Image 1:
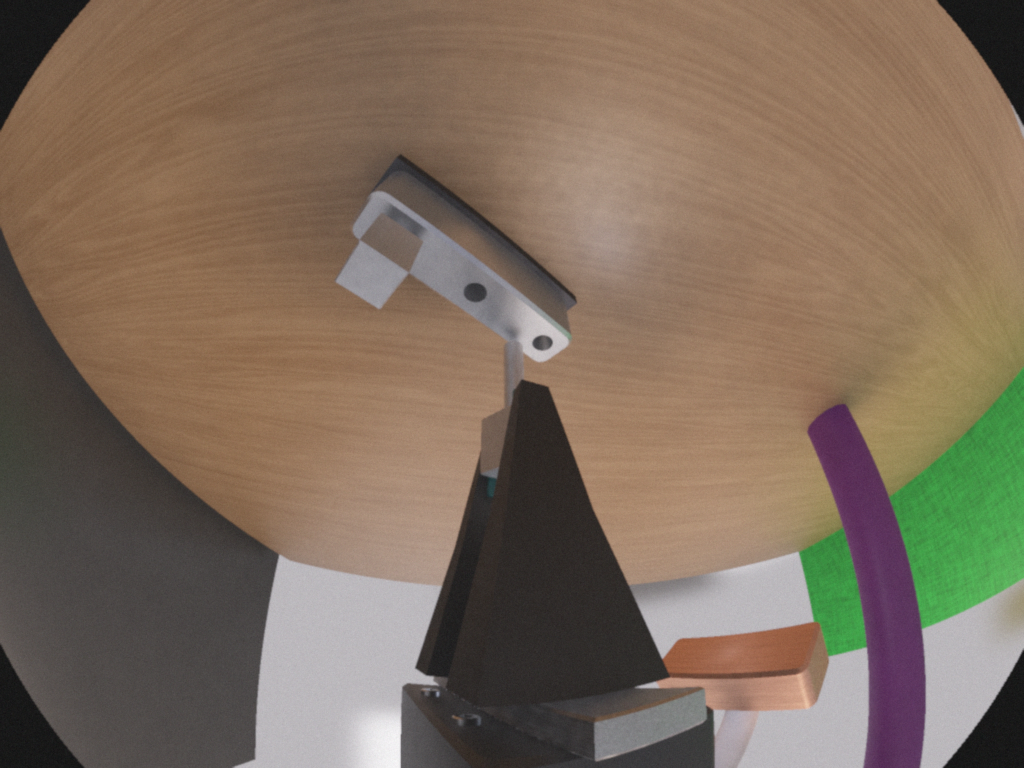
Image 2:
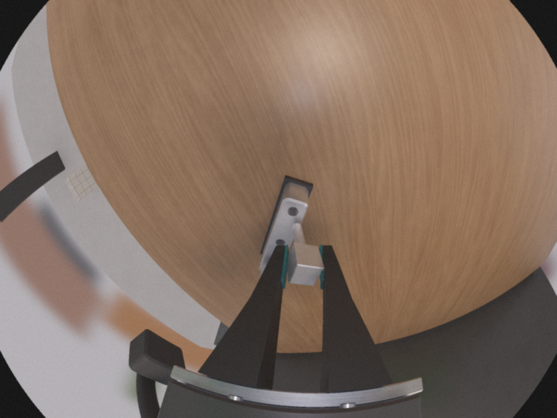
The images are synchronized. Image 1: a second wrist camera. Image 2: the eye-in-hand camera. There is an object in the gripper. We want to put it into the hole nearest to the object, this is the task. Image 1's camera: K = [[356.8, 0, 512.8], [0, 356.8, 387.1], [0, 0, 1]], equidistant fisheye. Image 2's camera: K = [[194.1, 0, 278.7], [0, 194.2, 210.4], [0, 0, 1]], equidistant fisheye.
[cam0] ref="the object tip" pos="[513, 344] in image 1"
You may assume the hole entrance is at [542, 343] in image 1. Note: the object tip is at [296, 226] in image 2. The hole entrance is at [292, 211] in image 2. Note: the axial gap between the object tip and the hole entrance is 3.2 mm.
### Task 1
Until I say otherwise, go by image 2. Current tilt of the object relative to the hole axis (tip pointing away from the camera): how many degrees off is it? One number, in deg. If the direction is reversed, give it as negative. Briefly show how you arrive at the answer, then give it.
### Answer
Tip at [296, 226]
30 mm back along its center line: [302, 255]
If it were straight, that would be at [294, 258]
The difference has a component of 3.5 px toward the camera
At about 1.14 px/mm, that's 3.5 / 1.14 = 3.1 mm
Its tail end leans asin(3.1 / 30) = 6° that way, so its tip points away from the camera
=> 6
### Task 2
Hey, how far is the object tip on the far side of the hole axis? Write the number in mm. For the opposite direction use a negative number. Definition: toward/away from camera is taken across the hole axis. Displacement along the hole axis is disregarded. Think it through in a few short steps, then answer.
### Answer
Image 2: tip at [296, 226], hole at [292, 211]
Image 1: tip at [513, 344], hole at [542, 343]
Let g be the gap along the axis, d the offset away from image 2's camera, and s the offset to the right in image 2
s ≈ 3.4 mm
In image 2 it looks 10.1 mm out along the axis: 0.57 g + 0.82 d - 0.02 s = 10.1
In image 1 it looks -0.3 mm out along the axis: 0.67 g - 0.44 d + 0.6 s = -0.3
Solving: g = 3.2 mm, d = 10.2 mm
=> 10.2
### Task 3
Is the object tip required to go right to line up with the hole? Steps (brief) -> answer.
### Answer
Tip at [296, 226], hole at [292, 211]
Gap along the axis ≈ 3.2 mm
Pushed straight in, it lands at [296, 223]
Its miss has a component of 4.9 px right
Scale that way ≈ 1.43 px/mm
Offset = 4.9 / 1.43 = 3.4 mm
=> no
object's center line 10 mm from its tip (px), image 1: [513, 368]
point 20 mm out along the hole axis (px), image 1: [546, 384]
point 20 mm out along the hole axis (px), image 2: [290, 230]
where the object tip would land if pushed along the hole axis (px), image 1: [513, 338]
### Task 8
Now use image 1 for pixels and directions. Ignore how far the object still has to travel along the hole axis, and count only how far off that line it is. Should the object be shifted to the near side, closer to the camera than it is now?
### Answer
No
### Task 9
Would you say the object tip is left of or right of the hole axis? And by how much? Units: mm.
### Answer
10.4 mm left
